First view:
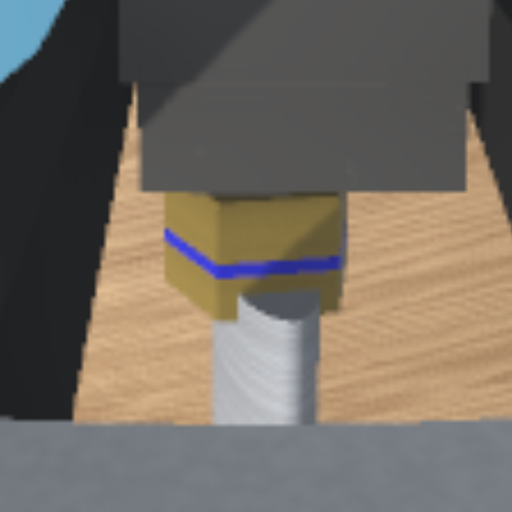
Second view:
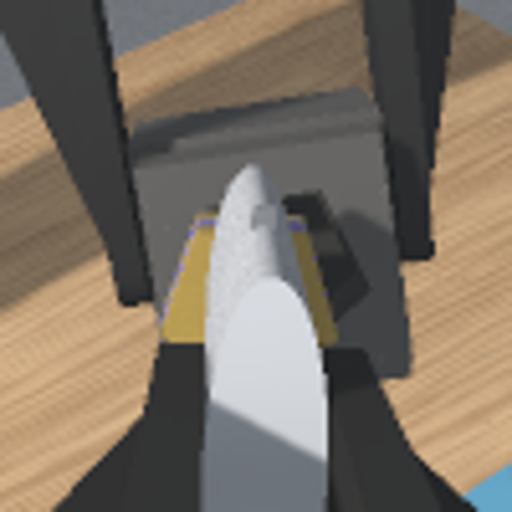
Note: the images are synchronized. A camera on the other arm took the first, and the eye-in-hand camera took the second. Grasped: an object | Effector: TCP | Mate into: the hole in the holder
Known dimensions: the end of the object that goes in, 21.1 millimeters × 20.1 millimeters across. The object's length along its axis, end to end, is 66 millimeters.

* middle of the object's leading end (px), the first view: (263, 174)
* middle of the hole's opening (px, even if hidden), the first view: (297, 145)
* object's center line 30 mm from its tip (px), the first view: (262, 416)
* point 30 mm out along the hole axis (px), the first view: (294, 390)
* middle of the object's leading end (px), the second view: (247, 282)
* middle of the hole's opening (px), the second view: (276, 275)
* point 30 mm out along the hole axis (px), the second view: (287, 340)
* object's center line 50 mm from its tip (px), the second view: (259, 410)
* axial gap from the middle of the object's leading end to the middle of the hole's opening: 3 mm
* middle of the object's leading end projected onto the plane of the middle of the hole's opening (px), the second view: (247, 276)
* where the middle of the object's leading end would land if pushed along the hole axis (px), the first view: (263, 146)

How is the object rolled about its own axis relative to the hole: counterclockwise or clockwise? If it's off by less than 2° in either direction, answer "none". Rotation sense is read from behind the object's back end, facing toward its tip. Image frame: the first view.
clockwise

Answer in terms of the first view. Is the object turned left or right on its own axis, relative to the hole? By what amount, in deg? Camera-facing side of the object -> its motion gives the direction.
right, 10.6°
